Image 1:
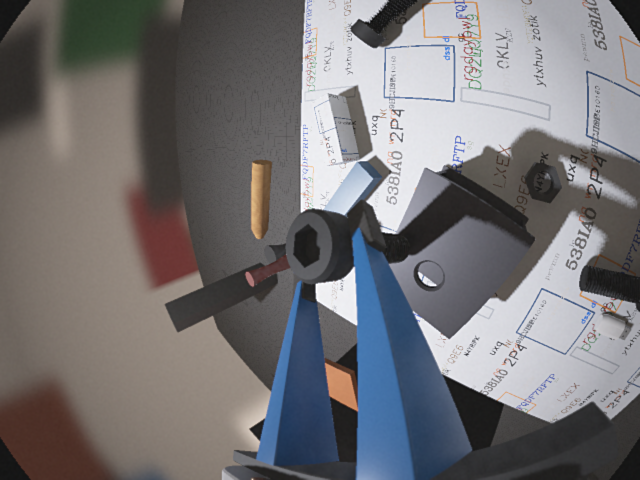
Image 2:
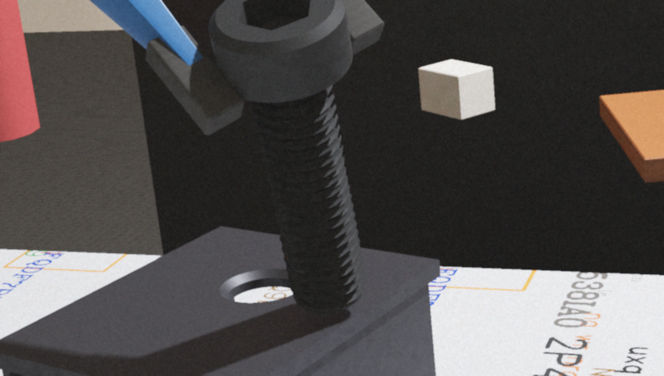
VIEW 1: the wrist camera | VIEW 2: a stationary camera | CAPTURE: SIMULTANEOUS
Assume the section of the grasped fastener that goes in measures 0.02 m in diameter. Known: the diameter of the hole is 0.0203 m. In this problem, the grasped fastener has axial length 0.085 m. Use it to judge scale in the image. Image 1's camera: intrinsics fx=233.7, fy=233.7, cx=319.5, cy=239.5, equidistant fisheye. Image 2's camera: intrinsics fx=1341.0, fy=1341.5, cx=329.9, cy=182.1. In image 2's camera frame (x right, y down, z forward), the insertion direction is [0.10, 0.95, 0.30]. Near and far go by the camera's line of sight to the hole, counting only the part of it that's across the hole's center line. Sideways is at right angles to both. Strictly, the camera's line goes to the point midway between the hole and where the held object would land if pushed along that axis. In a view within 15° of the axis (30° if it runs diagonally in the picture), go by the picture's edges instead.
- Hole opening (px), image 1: (428, 276)
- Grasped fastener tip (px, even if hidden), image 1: (397, 248)
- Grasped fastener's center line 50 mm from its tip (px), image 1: (356, 247)
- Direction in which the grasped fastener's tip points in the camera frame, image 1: [0.69, 0.04, 0.72]
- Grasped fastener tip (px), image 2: (329, 289)
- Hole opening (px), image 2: (263, 285)
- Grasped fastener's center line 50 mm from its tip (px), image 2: (299, 135)
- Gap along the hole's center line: 6 mm
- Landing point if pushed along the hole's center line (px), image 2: (331, 310)
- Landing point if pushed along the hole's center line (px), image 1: (401, 245)

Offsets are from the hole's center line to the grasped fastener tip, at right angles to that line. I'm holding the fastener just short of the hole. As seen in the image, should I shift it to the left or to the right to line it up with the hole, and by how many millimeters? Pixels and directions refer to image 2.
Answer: To the left, 18 mm

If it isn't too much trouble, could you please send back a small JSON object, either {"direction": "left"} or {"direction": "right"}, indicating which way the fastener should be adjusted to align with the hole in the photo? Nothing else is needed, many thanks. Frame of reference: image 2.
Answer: {"direction": "left"}

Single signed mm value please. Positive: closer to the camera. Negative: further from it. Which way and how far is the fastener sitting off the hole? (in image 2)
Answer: 23

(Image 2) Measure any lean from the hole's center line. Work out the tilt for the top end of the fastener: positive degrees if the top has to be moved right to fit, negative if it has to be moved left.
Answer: +4°

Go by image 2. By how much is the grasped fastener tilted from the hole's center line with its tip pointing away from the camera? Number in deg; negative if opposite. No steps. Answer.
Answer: 20

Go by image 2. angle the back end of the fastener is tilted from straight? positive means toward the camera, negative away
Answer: +20°

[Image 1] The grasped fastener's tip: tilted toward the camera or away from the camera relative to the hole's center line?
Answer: Away

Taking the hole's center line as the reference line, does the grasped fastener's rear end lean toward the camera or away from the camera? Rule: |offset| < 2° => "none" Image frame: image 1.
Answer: Toward

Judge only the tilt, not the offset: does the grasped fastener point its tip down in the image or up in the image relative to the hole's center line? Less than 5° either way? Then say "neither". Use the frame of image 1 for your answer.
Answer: Down

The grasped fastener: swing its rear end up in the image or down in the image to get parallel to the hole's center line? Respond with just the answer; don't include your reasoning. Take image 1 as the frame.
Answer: Down
